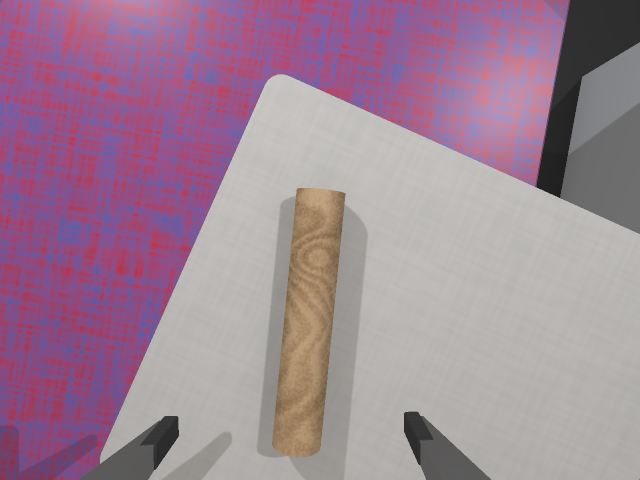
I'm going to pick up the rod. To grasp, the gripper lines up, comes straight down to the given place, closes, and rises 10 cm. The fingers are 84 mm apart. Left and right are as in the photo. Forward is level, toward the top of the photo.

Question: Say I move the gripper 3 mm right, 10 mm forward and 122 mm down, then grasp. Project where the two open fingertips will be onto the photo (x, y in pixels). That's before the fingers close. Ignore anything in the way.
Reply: [244, 328] and [371, 326]

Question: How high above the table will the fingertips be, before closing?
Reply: 47 mm

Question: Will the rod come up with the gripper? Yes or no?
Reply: No
